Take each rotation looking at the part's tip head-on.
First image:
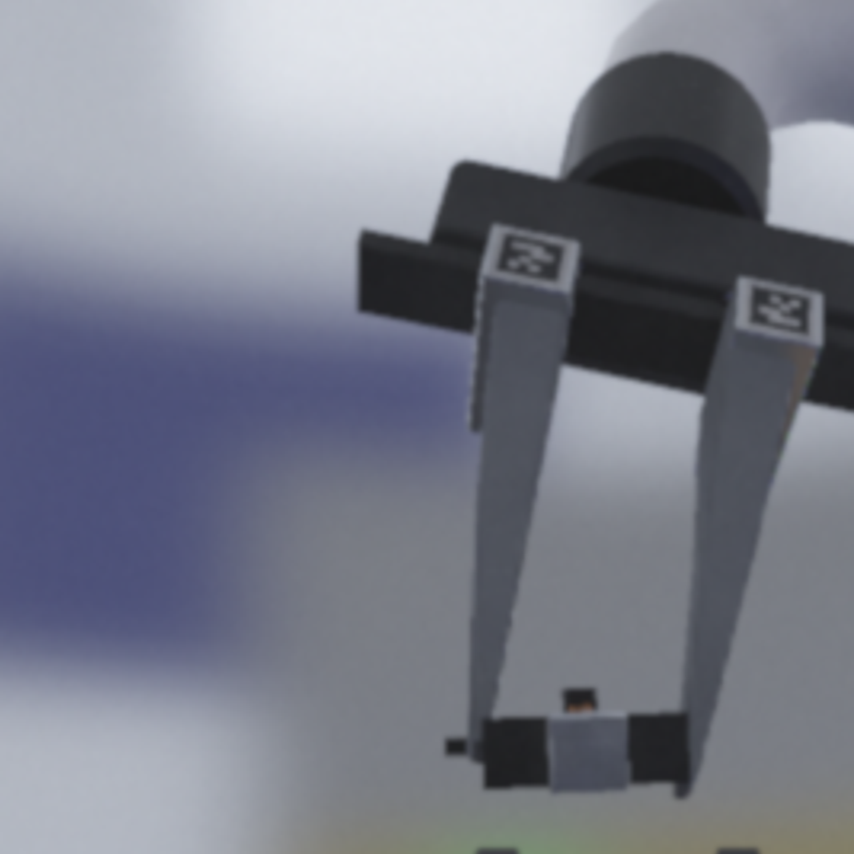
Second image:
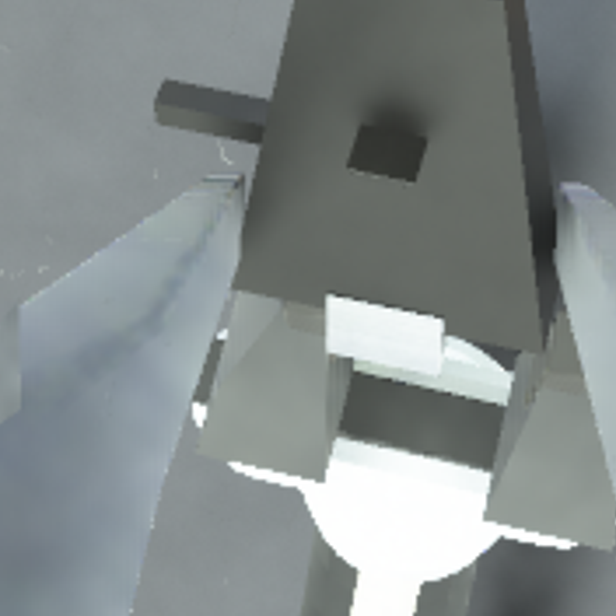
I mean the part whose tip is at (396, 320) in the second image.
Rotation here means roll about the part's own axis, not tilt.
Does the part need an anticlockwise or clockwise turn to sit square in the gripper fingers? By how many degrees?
clockwise, 11.9 degrees

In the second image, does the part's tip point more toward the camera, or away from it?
away
